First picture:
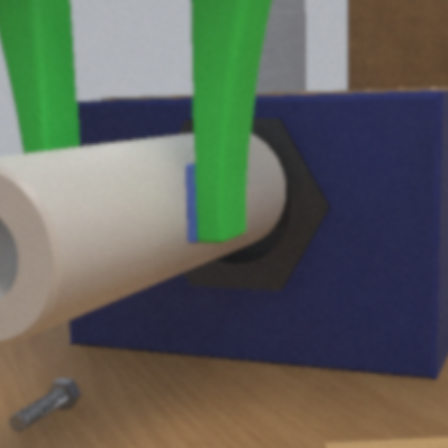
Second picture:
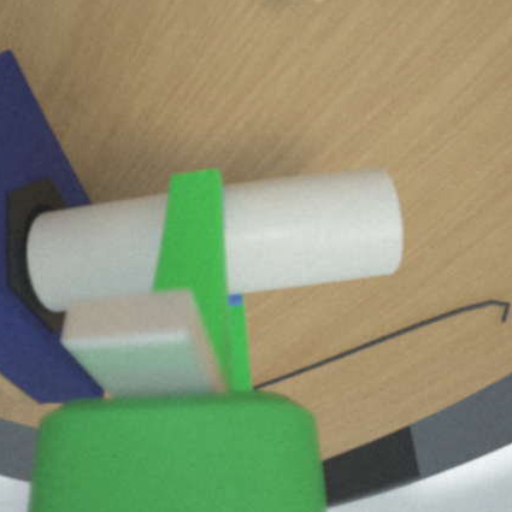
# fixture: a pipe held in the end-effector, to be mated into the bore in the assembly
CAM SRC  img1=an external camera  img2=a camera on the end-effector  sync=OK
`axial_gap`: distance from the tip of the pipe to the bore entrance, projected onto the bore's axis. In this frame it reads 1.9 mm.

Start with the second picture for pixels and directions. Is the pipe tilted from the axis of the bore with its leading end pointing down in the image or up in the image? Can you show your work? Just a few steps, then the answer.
Leading end at x=53, y=262
50 mm back along its center line: x=224, y=240
If it were straight, that would be at x=223, y=233
The difference has a component of 7.5 px down in the image
At about 3.84 px/mm, that's 7.5 / 3.84 = 2.0 mm
Its rear end leans asin(2.0 / 50) = 2° that way, so its leading end points up in the image
=> up
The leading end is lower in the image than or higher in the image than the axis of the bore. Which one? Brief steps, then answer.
Leading end at x=53, y=262, bore at x=51, y=251
Gap along the axis ≈ 1.9 mm
Pushed straight in, it lands at x=47, y=262
Its miss has a component of 10.3 px down in the image
Scale that way ≈ 3.42 px/mm
Offset = 10.3 / 3.42 = 3.0 mm
=> lower
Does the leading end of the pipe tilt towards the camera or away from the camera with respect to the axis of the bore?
towards
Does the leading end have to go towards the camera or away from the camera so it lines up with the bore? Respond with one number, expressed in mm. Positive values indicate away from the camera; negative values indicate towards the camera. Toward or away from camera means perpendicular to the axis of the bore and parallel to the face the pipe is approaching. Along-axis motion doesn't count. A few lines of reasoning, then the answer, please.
The second picture: leading end at x=53, y=262, bore at x=51, y=251
The first picture: leading end at x=230, y=188, bore at x=232, y=205
Let g be the gap along the axis, d the offset away from the second picture's camera, and s the offset downward in the second picture
s ≈ 3.0 mm
In the second picture it looks 0.1 mm out along the axis: 0.87 g + 0.5 d - 0.01 s = 0.1
In the first picture it looks -0.8 mm out along the axis: 0.38 g + 0.84 d + 0.38 s = -0.8
Solving: g = 2.0 mm, d = -3.2 mm
=> 3.2
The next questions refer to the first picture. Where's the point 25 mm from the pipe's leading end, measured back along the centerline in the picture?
x=183, y=200
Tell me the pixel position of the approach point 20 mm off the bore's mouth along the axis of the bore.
x=201, y=216
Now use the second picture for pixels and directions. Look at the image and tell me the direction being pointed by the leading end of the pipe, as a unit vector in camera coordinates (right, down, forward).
[-0.99, 0.13, 0.11]
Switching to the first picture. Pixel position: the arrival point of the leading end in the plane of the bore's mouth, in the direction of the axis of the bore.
x=233, y=187
